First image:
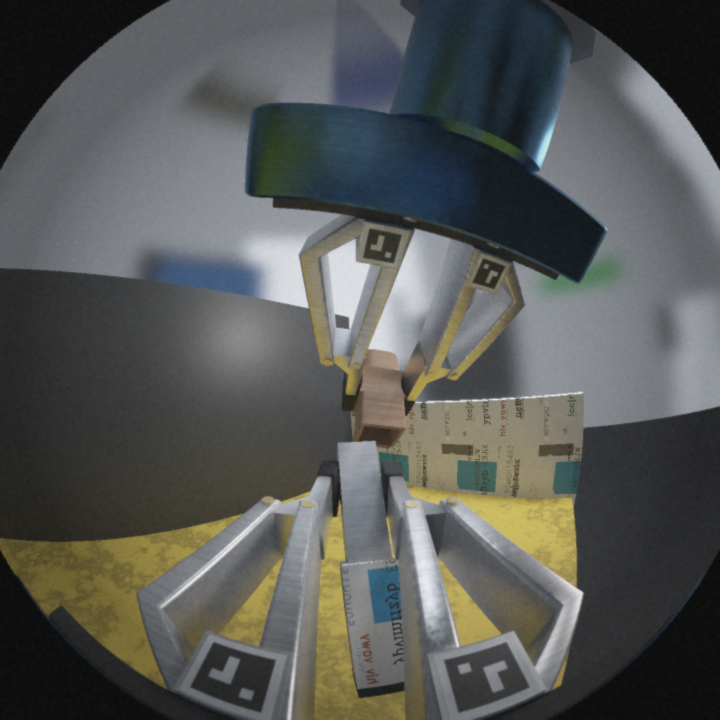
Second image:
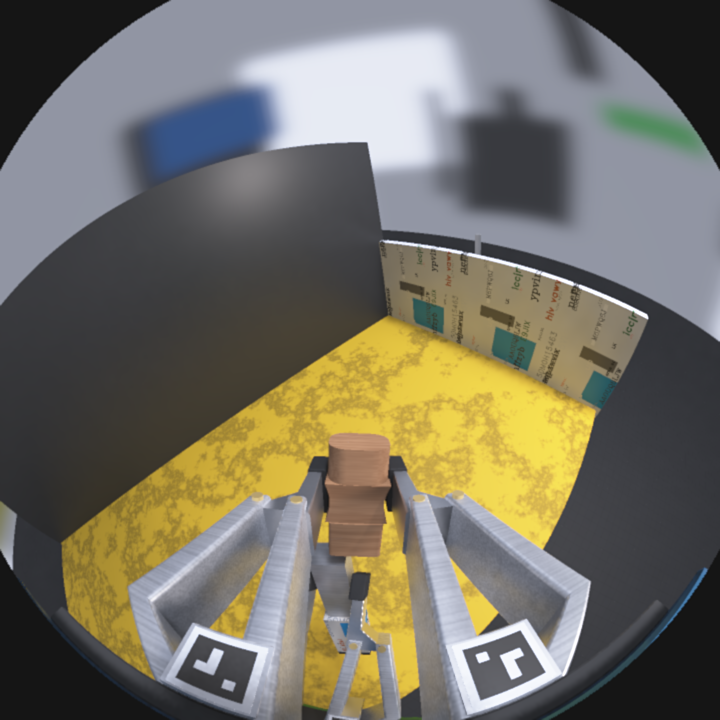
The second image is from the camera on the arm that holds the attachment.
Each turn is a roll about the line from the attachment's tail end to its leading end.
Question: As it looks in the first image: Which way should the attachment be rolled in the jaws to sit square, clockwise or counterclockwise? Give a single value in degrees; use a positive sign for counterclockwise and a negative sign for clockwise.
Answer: 0
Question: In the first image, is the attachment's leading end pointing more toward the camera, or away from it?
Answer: Toward
